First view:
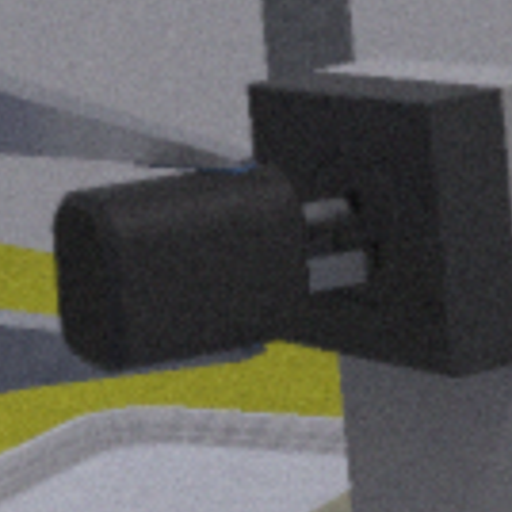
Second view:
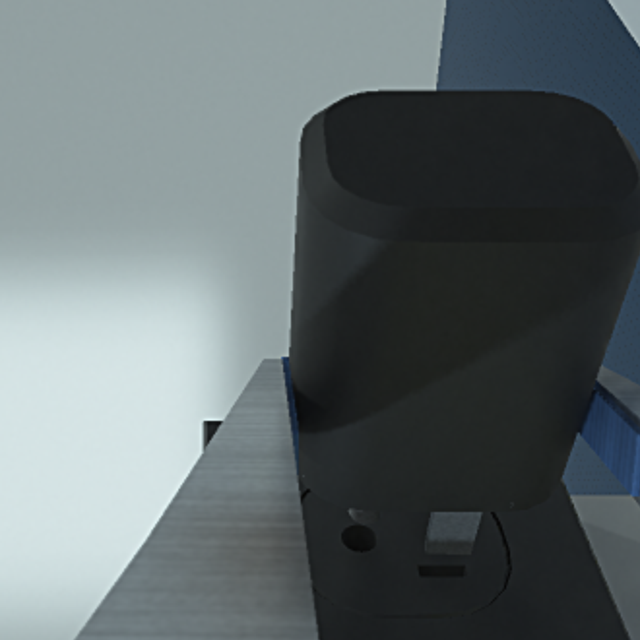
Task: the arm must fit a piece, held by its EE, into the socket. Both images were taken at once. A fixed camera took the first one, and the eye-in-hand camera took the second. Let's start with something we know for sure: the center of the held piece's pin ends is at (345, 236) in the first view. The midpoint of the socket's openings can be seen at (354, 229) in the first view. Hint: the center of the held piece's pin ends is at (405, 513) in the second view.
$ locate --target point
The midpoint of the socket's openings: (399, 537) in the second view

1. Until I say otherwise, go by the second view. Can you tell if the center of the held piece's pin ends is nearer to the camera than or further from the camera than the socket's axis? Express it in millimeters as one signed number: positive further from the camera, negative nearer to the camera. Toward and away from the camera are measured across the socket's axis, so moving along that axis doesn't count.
+1.5
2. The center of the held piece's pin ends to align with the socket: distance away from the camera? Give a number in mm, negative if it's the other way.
-1.5
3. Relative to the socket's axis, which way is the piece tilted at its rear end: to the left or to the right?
right
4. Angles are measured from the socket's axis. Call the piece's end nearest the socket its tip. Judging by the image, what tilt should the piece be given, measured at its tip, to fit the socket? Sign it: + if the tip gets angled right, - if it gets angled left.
2°
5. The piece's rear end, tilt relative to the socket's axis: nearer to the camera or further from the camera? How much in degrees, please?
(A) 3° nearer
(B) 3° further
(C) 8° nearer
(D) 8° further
C
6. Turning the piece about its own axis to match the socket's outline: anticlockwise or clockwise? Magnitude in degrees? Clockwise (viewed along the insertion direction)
anticlockwise, 2°
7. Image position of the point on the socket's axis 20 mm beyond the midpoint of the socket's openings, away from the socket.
(412, 434)
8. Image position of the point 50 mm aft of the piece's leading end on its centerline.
(455, 246)
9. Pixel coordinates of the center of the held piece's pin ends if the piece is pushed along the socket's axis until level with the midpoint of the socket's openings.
(402, 530)
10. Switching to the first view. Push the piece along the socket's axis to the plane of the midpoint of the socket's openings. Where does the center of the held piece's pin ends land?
(358, 233)
